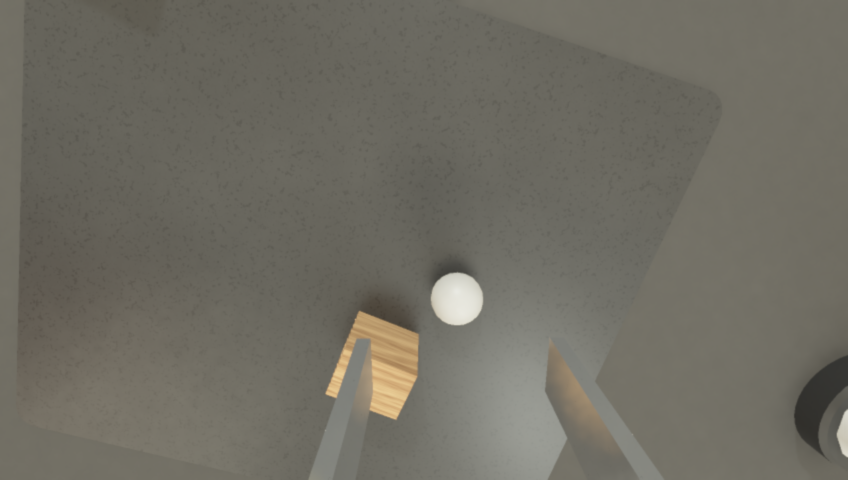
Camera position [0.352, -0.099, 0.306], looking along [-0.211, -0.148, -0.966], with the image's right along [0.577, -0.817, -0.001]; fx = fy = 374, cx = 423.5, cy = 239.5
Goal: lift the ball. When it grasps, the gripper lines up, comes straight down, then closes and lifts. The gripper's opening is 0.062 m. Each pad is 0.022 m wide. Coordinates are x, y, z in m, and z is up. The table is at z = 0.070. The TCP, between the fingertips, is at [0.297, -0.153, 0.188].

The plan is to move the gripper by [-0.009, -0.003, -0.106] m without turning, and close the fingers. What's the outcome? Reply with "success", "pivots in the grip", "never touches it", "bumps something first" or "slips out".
success
